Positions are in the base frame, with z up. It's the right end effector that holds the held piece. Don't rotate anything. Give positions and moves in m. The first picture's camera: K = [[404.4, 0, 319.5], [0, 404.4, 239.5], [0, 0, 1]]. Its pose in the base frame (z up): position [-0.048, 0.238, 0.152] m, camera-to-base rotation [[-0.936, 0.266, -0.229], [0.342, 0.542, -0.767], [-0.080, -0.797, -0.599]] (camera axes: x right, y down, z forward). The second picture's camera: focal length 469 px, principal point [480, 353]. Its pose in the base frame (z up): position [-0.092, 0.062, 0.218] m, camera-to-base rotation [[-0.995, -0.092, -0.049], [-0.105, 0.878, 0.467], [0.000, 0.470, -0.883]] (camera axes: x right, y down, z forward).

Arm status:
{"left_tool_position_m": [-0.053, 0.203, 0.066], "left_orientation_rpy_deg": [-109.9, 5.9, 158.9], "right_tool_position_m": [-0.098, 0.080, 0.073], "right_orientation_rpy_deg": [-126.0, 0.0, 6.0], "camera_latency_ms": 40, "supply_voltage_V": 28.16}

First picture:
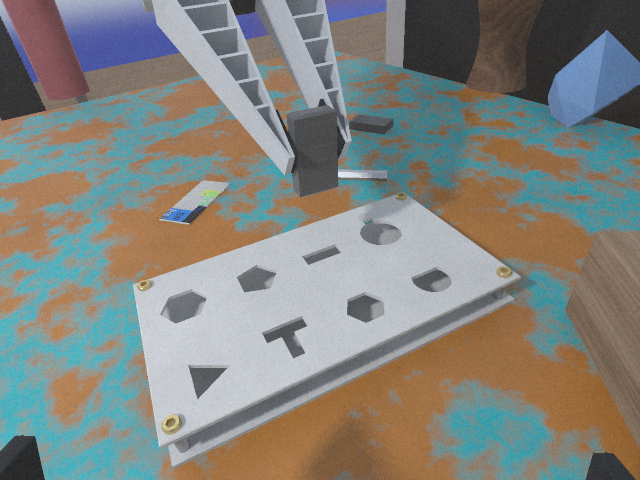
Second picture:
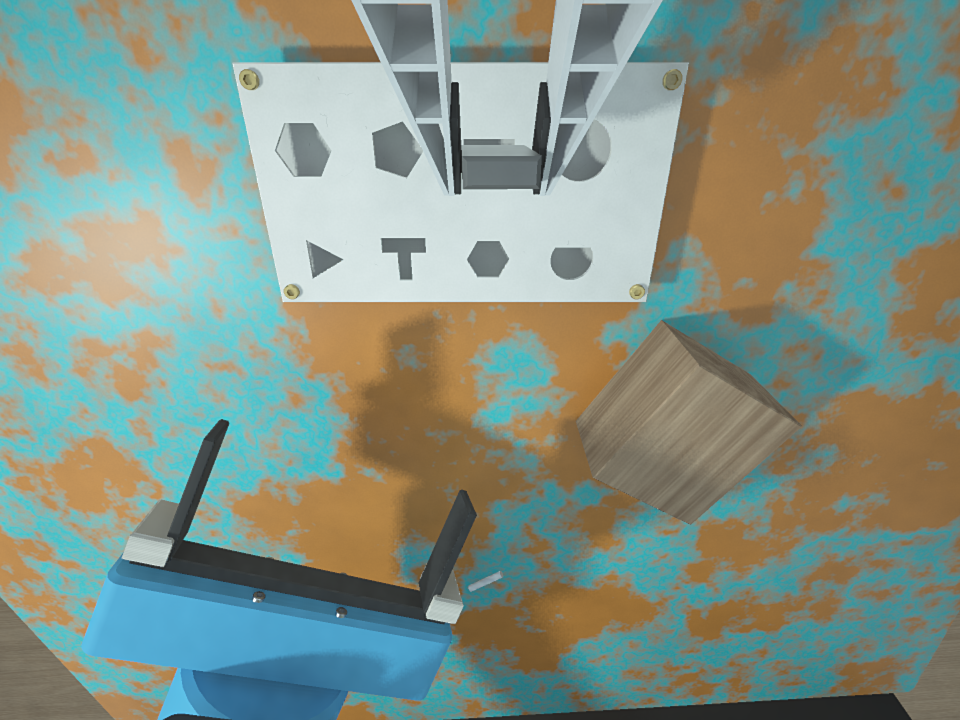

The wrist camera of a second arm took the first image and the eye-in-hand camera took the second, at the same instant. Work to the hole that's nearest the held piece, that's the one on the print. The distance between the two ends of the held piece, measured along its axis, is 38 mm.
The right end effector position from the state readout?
[-0.098, 0.080, 0.073]
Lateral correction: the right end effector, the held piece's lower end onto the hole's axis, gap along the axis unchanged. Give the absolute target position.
[-0.098, 0.081, 0.073]
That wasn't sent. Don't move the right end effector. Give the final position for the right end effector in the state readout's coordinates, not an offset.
[-0.098, 0.080, 0.073]
